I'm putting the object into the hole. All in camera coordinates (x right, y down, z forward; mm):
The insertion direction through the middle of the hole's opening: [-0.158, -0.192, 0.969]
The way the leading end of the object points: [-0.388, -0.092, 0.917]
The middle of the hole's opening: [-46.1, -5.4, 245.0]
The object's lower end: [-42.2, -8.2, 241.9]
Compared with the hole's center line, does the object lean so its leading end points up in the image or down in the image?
Down

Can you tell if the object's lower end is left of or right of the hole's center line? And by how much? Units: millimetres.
Right, 3.4 mm

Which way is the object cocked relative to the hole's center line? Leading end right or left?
Left

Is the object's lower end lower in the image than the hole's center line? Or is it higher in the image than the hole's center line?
Higher
